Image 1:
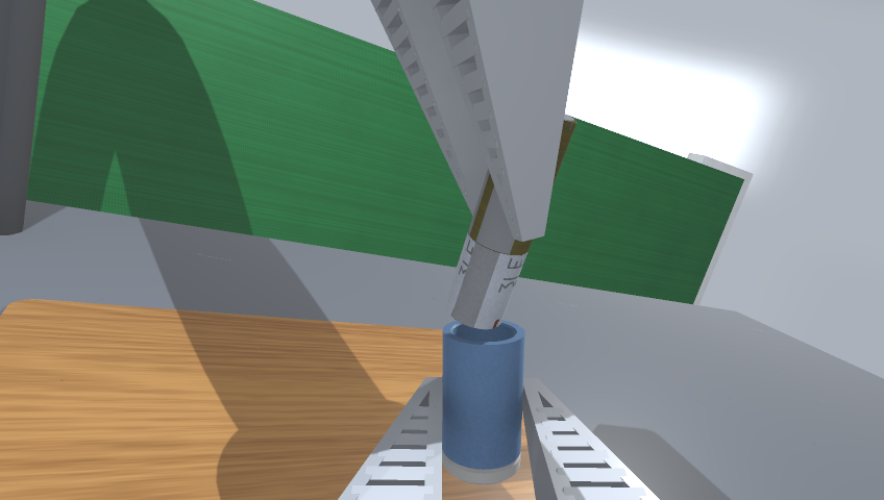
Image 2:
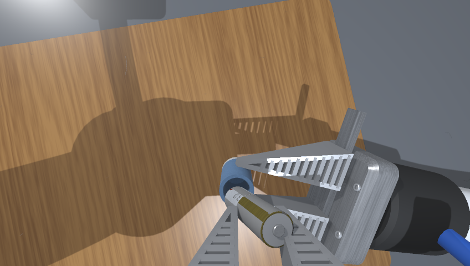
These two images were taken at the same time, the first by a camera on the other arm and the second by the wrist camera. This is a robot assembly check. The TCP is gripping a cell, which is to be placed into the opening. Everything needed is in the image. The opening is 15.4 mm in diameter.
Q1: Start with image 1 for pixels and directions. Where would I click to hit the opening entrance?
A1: (483, 330)
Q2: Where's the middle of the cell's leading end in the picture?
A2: (473, 312)
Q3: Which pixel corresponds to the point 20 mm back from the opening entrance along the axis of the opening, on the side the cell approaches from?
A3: (485, 250)
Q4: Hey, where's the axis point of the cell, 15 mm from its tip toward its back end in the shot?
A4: (491, 259)
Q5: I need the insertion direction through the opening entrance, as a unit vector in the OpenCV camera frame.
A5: [-0.01, 0.98, 0.17]
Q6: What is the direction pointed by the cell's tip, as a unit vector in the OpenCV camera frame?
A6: [-0.26, 0.87, 0.41]
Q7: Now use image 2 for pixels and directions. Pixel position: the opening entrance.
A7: (236, 191)
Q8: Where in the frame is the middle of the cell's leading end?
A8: (236, 199)
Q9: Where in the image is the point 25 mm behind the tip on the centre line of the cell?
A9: (253, 211)
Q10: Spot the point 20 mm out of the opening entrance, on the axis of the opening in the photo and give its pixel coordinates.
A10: (237, 207)
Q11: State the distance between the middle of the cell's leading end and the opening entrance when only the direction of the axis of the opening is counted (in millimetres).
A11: 4.6
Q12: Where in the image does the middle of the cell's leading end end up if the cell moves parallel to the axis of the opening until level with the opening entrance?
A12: (236, 195)
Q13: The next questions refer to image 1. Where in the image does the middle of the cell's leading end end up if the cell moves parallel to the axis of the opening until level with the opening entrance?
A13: (472, 331)
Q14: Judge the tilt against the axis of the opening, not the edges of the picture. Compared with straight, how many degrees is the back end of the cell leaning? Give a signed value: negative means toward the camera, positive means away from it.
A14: -14°
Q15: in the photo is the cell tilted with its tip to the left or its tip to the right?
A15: left
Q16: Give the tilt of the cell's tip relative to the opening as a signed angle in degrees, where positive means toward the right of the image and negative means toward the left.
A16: -16°
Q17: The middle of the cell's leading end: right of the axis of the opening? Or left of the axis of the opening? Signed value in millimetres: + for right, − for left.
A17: -2.7
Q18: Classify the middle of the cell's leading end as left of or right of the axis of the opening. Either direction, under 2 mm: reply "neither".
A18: left
